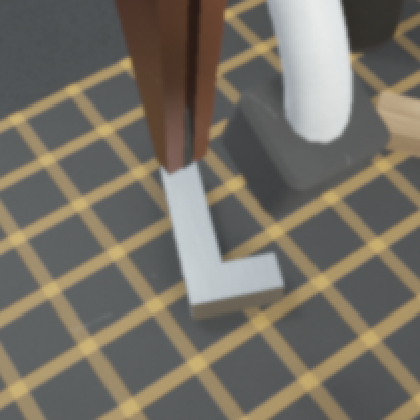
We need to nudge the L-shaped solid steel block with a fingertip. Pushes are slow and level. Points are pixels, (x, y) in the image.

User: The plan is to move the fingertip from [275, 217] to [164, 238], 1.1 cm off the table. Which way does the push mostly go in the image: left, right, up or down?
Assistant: left

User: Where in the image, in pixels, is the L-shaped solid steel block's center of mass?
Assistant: [207, 247]

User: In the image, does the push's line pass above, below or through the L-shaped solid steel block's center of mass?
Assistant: Above it

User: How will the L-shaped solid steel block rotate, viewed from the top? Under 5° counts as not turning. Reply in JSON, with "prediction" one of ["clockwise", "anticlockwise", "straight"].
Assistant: {"prediction": "anticlockwise"}
